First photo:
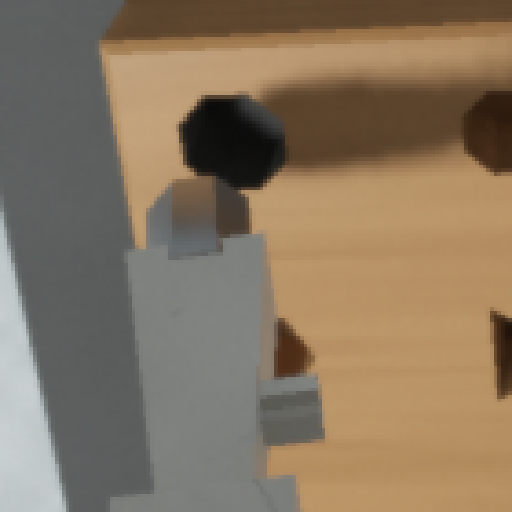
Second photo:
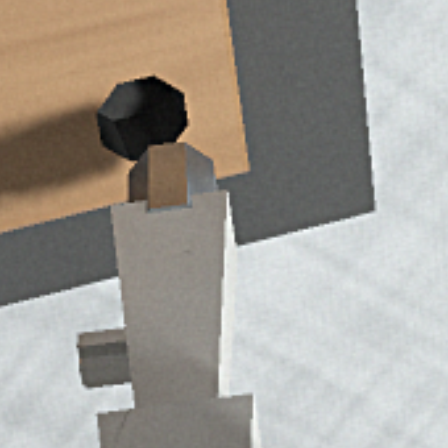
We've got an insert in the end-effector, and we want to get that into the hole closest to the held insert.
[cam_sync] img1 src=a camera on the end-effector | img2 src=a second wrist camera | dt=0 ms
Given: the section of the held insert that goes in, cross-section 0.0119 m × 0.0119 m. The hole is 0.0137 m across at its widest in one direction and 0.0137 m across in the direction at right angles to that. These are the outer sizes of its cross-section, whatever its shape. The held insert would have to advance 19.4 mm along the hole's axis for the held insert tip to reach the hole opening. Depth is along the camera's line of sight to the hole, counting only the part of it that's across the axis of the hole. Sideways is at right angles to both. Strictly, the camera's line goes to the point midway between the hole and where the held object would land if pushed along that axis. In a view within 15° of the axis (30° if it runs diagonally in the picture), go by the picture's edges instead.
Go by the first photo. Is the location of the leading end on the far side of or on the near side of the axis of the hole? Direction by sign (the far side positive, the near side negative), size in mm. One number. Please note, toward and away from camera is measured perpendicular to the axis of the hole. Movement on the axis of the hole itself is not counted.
0

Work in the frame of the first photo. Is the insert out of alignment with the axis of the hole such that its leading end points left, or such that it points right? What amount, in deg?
11.6 degrees left

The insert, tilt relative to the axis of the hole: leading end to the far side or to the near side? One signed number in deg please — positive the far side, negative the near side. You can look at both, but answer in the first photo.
+4.5

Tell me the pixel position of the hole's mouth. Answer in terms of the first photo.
(232, 143)

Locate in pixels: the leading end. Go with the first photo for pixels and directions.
(200, 219)

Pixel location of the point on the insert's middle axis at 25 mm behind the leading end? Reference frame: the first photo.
(203, 335)

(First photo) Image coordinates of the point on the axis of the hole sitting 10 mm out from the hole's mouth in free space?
(217, 180)

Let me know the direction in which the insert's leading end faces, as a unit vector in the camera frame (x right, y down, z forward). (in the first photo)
[-0.02, -0.46, 0.89]

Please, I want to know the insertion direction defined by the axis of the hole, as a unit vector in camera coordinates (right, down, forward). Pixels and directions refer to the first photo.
[0.20, -0.46, 0.87]

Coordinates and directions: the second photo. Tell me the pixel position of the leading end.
(173, 178)

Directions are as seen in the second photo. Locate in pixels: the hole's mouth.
(142, 119)

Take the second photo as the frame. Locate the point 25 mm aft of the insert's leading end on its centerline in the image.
(176, 276)

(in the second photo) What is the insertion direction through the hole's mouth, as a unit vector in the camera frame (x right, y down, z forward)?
[-0.24, -0.45, 0.86]

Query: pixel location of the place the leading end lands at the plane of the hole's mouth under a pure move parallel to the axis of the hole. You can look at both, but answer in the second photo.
(143, 117)

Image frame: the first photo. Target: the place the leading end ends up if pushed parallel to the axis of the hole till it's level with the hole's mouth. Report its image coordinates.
(231, 144)

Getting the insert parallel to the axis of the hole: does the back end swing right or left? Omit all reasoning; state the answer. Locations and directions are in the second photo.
Right

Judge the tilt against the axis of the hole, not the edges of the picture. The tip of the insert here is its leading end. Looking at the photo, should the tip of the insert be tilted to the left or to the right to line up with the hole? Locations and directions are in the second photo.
To the left.
